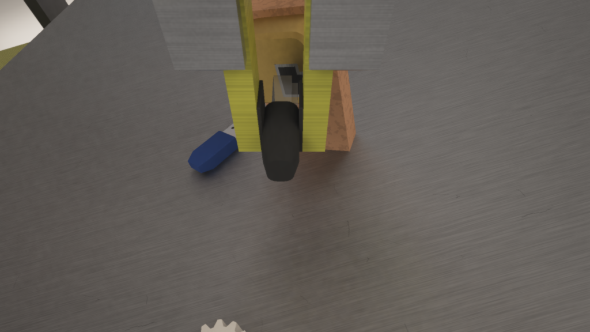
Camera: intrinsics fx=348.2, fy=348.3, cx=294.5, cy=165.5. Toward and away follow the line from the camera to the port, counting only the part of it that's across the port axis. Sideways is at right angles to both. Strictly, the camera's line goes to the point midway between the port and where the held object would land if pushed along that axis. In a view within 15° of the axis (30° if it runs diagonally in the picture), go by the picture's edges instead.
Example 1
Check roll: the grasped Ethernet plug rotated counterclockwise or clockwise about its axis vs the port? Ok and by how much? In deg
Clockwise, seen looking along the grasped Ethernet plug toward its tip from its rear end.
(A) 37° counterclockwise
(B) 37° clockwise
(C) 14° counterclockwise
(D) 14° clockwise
D
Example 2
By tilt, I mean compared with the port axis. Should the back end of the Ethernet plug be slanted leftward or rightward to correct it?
It should be slanted leftward.
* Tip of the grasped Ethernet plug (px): (282, 87)
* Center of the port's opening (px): (290, 81)
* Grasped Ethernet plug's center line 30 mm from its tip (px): (280, 148)
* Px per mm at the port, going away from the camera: 2.1
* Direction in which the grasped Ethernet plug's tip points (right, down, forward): [0.00, -0.78, 0.62]
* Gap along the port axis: 6.1 mm
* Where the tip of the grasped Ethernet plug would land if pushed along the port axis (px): (288, 79)
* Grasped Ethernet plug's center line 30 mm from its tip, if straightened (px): (249, 139)
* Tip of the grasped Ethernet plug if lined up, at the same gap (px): (284, 89)
